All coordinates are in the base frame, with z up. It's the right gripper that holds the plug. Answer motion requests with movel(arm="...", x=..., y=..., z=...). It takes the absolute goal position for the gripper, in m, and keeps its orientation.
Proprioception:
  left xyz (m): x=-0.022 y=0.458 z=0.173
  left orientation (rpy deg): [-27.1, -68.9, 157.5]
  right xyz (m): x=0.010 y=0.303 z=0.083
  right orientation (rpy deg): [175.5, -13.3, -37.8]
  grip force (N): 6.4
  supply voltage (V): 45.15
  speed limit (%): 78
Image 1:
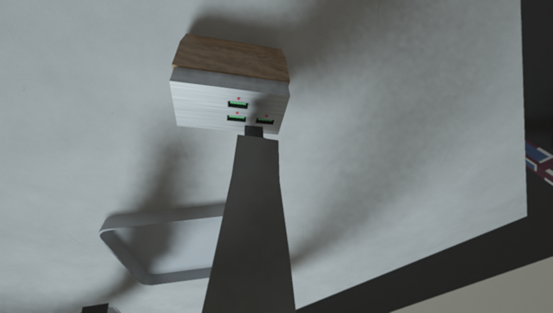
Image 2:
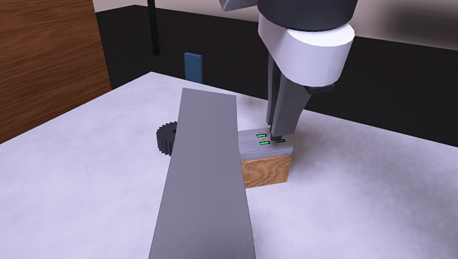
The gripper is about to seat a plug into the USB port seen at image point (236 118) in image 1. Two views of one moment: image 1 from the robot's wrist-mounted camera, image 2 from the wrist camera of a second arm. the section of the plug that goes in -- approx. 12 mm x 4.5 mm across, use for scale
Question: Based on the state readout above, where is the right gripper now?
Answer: x=0.010 y=0.303 z=0.083
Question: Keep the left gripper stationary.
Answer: movel(arm="left", x=-0.022, y=0.458, z=0.173)
